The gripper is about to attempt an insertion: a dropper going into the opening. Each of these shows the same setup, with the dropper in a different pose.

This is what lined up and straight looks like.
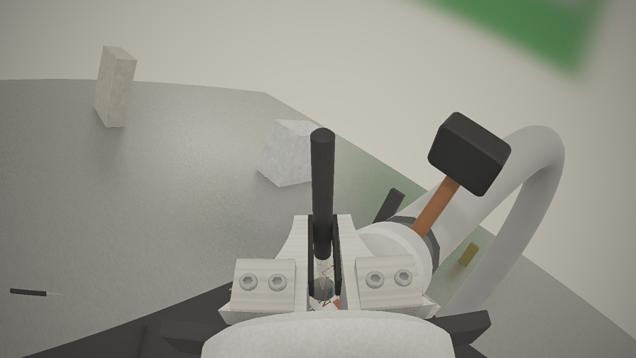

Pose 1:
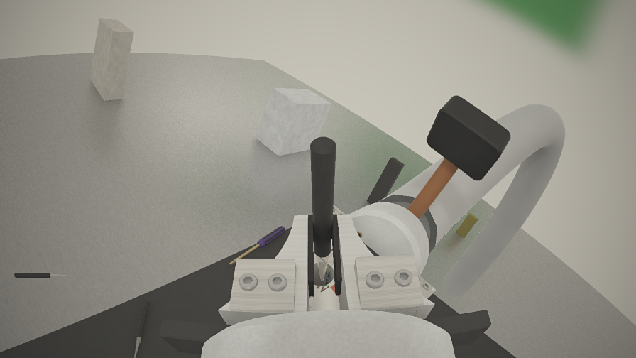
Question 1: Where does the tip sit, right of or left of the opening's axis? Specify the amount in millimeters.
Right, 0.7 mm
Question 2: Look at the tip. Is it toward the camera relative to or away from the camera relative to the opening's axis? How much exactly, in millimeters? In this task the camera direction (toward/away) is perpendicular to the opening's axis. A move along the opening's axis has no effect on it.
Toward, 3.9 mm
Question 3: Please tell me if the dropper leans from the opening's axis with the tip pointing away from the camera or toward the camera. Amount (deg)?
0.0°
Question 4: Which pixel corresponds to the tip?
(322, 280)
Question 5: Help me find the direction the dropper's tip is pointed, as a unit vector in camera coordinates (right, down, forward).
[0.01, 0.67, 0.74]
